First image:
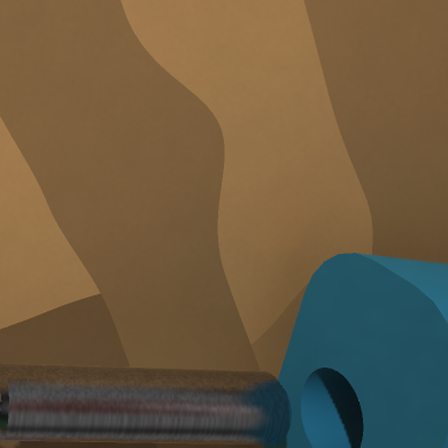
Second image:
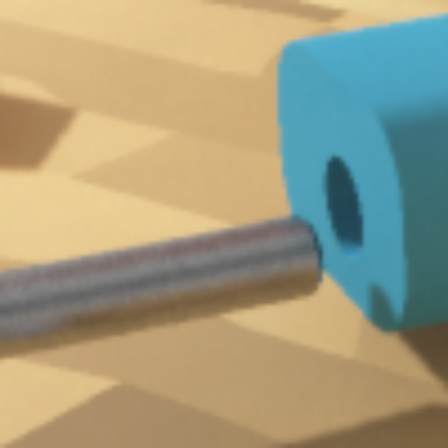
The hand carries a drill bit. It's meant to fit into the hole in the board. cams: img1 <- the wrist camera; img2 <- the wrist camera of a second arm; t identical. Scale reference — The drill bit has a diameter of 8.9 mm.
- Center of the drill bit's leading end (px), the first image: (274, 407)
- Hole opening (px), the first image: (329, 415)
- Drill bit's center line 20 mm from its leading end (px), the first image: (128, 404)
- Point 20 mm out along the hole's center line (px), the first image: (179, 401)
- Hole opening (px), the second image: (343, 207)
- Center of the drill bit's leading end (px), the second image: (310, 254)
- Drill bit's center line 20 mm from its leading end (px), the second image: (134, 289)
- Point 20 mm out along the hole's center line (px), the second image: (167, 242)
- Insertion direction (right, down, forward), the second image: [0.94, -0.23, 0.27]
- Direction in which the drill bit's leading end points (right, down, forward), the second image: [0.92, -0.22, 0.32]
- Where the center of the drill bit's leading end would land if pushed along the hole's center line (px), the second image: (352, 245)
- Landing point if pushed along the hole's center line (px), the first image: (308, 410)
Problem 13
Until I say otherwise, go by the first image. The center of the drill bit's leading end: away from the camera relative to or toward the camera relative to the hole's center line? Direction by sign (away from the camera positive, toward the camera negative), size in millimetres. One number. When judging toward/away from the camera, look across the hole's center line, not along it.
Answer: 4
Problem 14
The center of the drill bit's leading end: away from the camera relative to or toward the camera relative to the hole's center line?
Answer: Away
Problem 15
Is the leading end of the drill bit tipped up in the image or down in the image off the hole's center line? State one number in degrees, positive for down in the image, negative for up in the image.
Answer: -3.2
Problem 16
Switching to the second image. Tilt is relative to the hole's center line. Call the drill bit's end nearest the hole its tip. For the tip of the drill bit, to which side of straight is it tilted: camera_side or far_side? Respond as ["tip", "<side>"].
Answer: ["tip", "far_side"]
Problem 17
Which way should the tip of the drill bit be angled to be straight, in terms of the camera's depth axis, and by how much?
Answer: Toward the camera, 3.2°
